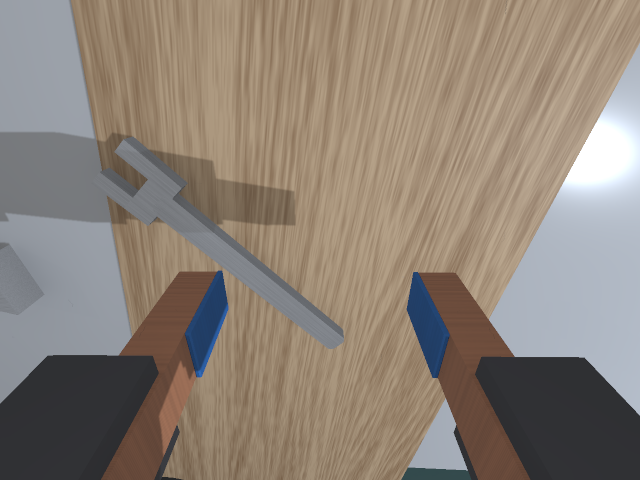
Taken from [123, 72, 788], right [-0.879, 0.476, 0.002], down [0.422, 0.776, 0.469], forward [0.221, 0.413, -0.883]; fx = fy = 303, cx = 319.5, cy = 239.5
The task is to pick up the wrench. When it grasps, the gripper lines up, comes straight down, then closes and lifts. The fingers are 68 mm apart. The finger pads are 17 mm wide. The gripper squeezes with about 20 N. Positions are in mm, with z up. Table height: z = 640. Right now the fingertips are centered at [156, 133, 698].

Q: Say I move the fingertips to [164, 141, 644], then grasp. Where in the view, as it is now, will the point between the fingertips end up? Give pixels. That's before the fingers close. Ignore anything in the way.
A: [313, 245]

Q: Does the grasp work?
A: No.
